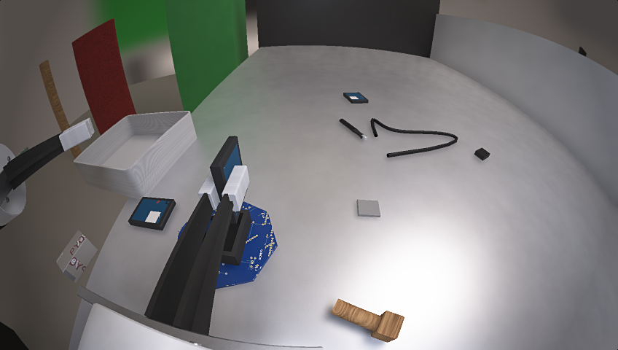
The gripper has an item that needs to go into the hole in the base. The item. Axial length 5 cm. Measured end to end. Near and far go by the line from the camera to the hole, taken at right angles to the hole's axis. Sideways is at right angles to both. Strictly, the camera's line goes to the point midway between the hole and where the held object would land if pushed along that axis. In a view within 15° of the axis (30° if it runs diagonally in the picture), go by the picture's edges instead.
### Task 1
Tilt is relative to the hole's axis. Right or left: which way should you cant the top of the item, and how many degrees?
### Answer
Left, 2 degrees
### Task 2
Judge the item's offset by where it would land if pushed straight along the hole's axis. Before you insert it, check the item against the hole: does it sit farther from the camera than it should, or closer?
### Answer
Farther
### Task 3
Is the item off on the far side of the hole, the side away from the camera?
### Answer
Yes
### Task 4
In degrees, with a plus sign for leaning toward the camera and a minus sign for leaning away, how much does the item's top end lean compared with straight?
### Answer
-3°
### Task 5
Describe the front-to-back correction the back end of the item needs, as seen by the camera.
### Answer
Leaning toward the camera
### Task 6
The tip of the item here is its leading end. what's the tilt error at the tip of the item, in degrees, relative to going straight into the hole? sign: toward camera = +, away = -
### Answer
+3°
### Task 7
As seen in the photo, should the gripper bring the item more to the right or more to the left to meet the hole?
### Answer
It should bring it more to the left.
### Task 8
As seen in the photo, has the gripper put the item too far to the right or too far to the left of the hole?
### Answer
It has put it too far to the right.
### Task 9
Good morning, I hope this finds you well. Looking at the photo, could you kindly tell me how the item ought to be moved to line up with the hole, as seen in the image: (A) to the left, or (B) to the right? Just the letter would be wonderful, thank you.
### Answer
A
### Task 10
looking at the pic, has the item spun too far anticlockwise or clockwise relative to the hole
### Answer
anticlockwise
